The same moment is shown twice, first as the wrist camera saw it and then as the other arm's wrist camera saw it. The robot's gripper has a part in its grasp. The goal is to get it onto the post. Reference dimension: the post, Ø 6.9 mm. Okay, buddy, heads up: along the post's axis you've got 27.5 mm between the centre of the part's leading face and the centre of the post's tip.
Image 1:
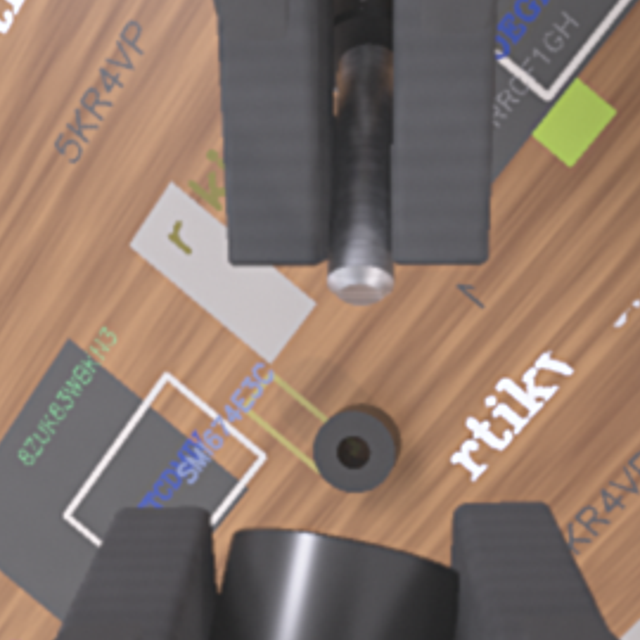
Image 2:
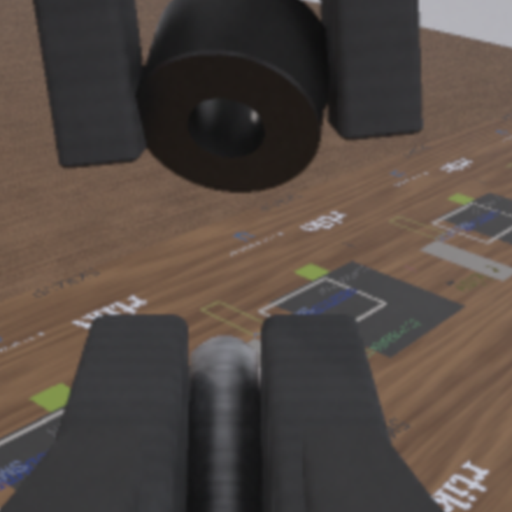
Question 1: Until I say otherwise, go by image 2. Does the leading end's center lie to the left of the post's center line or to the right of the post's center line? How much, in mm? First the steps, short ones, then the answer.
Leading end at (226, 129), post at (225, 346)
Gap along the axis ≈ 27.5 mm
Pushed straight on, it lands at (225, 343)
Its miss has a component of 0.1 px to the right
Scale that way ≈ 10.05 px/mm
Offset = 0.1 / 10.05 = 0.0 mm
So: 0.0 mm

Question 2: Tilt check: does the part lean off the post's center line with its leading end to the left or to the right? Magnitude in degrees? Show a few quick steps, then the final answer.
Leading end at (226, 129)
10 mm back along its center line: (239, 70)
If it were straight, that would be at (226, 64)
The difference has a component of 13.1 px to the right
At about 8.37 px/mm, that's 13.1 / 8.37 = 1.6 mm
Its back end leans asin(1.6 / 10) = 9° that way, so its leading end points to the left
So: Left, 9°

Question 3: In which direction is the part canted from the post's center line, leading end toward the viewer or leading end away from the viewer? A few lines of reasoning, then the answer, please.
Leading end at (226, 129)
10 mm back along its center line: (239, 70)
If it were straight, that would be at (226, 64)
The difference has a component of 5.2 px away from the viewer
At about 6.12 px/mm, that's 5.2 / 6.12 = 0.8 mm
Its back end leans asin(0.8 / 10) = 5° that way, so its leading end points toward the viewer
So: Toward
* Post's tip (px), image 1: (359, 295)
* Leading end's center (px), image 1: (347, 556)
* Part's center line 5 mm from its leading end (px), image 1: (337, 609)
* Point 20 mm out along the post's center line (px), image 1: (351, 480)
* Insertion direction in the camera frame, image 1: [0.05, -0.95, 0.30]
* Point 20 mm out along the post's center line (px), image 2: (225, 185)
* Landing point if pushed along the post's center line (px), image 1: (359, 292)
